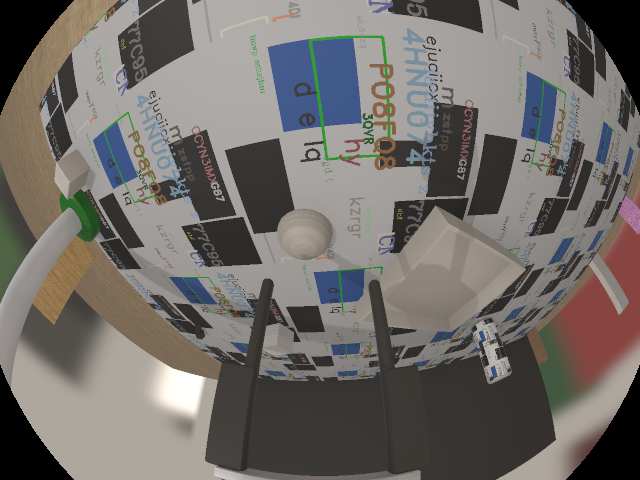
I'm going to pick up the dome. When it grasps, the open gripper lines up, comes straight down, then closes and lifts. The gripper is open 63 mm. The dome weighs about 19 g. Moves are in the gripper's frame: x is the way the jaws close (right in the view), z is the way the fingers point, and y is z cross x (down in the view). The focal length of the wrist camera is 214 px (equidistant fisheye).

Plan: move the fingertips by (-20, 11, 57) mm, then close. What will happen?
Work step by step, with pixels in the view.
Open fingertips: (265, 239) and (335, 240)
Their height above the table: 7 mm
Way in: clear.
The fingers overlap it by 18 mm from their tips.
Width at the pads: 47 mm
Once gripped, the pads press on it about 25° from head-on.
Weight: about 19 g
Center of mass: (304, 238), 3 mm horizontally from the middle of where it's gripped
The pads can hold that.
Answer: It's held firmly, and lifts cleanly.
